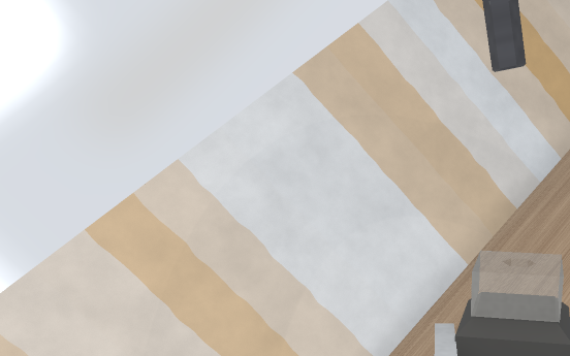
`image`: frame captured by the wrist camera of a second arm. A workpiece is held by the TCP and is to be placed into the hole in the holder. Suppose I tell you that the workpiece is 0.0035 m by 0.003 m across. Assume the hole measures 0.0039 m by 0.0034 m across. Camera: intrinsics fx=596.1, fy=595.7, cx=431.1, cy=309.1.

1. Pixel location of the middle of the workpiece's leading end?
(509,69)
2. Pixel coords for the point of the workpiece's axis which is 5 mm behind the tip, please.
(502,16)
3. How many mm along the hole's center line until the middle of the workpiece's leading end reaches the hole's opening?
21 mm
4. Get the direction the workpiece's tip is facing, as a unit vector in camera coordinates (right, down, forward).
[0.18, 0.92, 0.34]
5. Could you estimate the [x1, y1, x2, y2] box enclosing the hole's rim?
[502, 258, 535, 266]
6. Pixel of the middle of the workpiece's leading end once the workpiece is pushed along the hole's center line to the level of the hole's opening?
(499,261)
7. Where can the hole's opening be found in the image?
(519,262)
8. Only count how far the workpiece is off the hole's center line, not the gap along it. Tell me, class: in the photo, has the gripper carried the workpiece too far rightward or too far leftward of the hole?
It has carried it too far leftward.
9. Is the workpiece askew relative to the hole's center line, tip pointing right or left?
right
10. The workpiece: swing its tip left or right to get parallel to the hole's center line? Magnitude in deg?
left, 10.9 deg
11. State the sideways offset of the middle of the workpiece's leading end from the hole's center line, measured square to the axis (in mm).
2 mm
